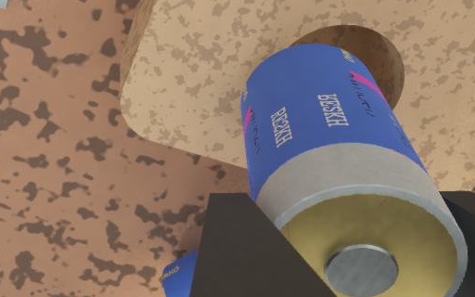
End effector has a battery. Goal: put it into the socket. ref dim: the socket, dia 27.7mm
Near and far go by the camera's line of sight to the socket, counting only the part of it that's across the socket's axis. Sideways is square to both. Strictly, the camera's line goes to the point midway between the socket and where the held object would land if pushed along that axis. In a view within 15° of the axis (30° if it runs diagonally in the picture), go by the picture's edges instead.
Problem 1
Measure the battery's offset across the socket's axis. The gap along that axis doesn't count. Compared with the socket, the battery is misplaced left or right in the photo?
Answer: Left
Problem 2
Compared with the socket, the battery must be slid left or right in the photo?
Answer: Right
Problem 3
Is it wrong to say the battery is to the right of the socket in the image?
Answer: Yes
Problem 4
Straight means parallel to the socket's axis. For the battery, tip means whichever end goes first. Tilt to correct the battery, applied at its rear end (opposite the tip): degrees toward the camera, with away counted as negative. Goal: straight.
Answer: -4.8°
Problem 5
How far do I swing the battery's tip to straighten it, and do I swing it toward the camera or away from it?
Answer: 4.8°, toward the camera
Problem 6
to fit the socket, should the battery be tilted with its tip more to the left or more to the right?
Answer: left
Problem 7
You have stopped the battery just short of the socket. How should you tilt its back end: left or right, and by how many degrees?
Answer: Right, 5.2°
